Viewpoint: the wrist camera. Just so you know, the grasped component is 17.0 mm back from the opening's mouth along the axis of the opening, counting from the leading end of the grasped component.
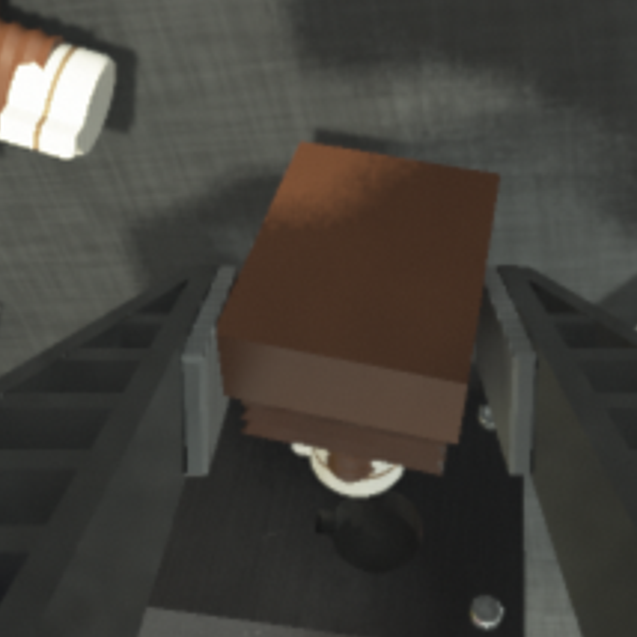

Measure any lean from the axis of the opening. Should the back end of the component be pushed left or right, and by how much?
Left, 2°
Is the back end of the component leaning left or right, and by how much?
Right, 2°
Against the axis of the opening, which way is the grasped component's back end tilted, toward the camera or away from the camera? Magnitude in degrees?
away, 1°
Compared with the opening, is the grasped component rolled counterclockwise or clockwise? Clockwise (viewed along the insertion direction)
clockwise
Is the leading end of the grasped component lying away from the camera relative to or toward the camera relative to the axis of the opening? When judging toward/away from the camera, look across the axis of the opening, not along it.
away
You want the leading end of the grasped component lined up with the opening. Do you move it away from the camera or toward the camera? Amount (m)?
toward, 0.0011 m
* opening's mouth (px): [376, 528]
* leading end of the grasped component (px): [358, 455]
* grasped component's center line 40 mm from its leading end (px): [371, 246]
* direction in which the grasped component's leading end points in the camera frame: [-0.04, 0.80, 0.60]
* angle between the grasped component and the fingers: 65°
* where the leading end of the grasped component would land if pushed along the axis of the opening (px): [358, 521]
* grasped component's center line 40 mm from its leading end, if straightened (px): [357, 249]
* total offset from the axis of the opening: 0.0030 m
